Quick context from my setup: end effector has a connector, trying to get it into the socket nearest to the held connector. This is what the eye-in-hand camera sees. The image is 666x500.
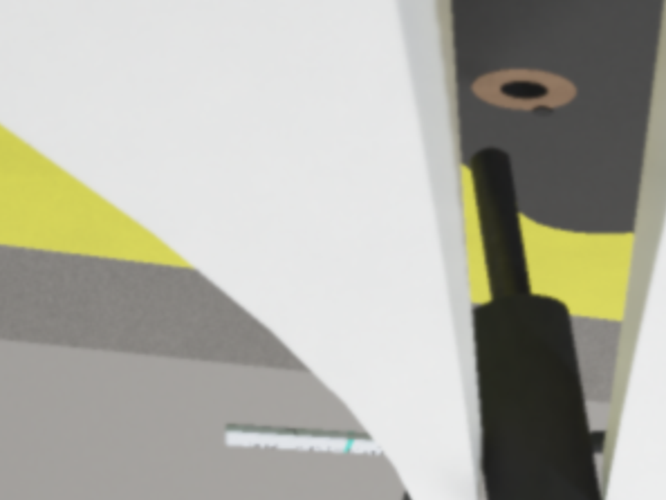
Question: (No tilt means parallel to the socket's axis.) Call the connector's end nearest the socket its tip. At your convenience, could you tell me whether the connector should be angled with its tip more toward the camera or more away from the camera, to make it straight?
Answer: Toward

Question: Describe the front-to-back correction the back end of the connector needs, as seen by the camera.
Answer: Leaning away from the camera

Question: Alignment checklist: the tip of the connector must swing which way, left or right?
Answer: right

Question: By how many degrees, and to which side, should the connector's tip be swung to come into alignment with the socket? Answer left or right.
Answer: 10 degrees, right

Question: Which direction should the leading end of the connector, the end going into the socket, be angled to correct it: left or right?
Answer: right

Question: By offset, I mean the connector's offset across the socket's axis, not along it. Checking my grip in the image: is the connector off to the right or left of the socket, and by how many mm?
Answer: Left, 3 mm

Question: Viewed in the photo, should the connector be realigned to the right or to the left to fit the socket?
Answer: Right

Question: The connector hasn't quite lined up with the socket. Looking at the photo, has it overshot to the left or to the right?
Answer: It has overshot to the left.
